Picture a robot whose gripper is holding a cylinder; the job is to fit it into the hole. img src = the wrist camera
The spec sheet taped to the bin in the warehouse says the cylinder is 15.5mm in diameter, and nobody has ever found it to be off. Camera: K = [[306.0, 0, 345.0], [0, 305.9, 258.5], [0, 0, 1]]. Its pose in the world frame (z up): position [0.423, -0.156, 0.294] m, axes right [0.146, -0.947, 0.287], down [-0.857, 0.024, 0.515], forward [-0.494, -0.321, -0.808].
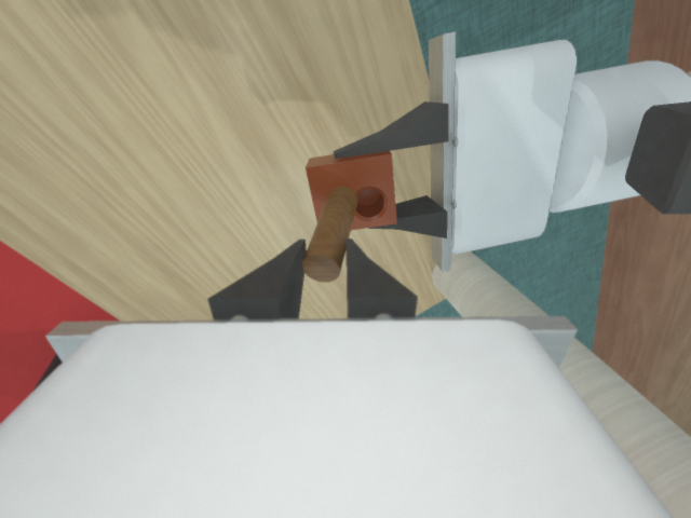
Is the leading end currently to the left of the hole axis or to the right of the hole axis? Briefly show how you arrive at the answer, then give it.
Leading end at (342, 199), hole at (369, 204)
Gap along the axis ≈ 4.4 mm
Pushed straight in, it lands at (342, 196)
Its miss has a component of 25.4 px to the left
Scale that way ≈ 1.9 px/mm
Offset = 25.4 / 1.9 = 13.4 mm
So: left
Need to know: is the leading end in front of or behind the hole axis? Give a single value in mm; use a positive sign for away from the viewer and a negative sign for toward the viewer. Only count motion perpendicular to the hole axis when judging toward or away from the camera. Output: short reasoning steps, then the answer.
Leading end at (342, 199), hole at (369, 204)
Gap along the axis ≈ 4.4 mm
Pushed straight in, it lands at (342, 196)
Its miss has a component of 11.2 px toward the viewer
Scale that way ≈ 1.82 px/mm
Offset = 11.2 / 1.82 = 6.2 mm
So: -6.2
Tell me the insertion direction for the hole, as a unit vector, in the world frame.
[0.00, -0.28, -0.96]
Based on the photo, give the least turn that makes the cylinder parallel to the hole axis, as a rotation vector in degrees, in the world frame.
[8, 15, -4]
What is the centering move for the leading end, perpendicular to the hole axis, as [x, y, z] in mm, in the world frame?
[-2.3, -13.9, 4.1]
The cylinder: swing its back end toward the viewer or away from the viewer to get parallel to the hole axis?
toward
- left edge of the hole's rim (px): (354, 206)
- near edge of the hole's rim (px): (367, 189)
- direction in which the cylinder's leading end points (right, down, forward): [0.17, -0.69, 0.71]
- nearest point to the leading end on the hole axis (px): (370, 207)
